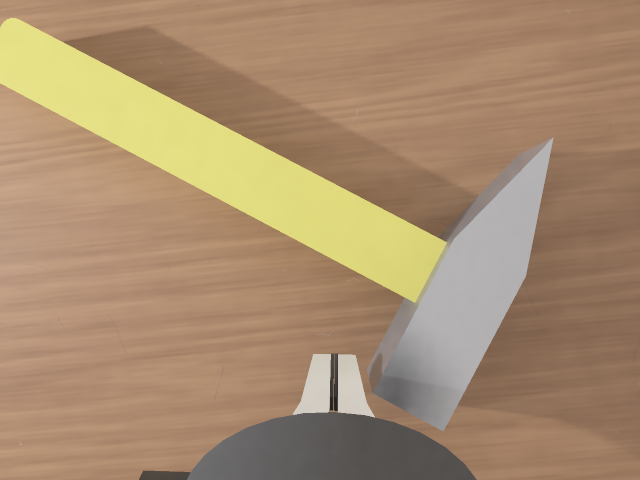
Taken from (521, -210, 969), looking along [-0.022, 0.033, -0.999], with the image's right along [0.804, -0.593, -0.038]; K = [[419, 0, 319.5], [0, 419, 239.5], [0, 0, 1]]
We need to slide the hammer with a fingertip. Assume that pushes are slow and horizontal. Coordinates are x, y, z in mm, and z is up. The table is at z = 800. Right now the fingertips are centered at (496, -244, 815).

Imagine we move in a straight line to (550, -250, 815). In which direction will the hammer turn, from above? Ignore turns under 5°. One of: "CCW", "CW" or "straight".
CCW

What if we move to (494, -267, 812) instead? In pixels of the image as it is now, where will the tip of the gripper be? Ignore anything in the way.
(366, 410)

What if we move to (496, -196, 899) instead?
(164, 263)

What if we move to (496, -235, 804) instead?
(320, 333)
